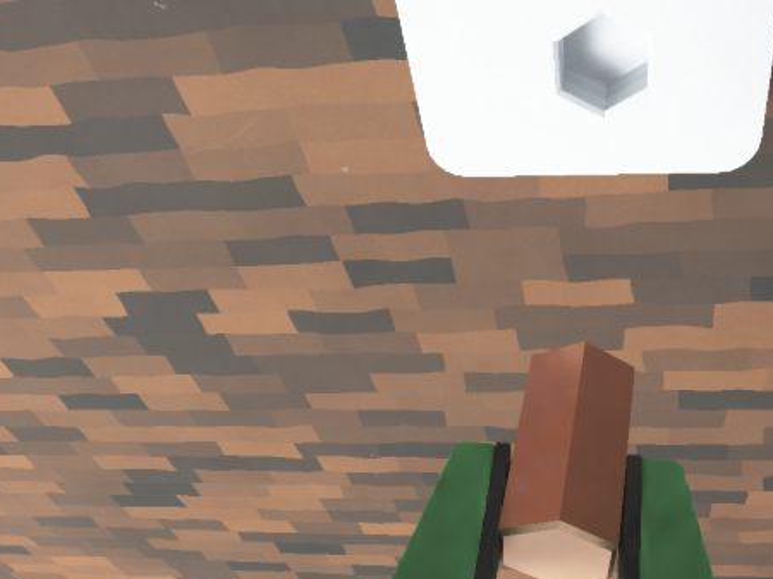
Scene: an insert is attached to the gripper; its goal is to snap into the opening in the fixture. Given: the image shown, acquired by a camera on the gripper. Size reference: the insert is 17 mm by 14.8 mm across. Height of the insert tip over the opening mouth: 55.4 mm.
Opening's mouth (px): (603, 66)
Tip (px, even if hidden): (581, 376)
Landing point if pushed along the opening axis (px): (600, 156)
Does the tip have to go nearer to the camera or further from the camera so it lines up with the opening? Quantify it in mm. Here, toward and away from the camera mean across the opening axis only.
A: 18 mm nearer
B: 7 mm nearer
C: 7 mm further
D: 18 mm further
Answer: A
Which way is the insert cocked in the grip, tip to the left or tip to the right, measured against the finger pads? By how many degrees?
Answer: 3° right
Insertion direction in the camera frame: [0.10, -0.78, 0.62]
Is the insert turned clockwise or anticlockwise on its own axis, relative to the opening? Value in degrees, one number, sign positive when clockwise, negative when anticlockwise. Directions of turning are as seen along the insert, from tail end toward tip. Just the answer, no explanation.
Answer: 6
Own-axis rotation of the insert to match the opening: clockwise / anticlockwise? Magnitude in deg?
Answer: 6° anticlockwise
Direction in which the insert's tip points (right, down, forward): [0.15, -0.79, 0.59]
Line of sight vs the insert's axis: 51°
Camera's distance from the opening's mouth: 15.2 cm
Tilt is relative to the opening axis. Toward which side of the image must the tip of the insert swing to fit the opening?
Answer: Left
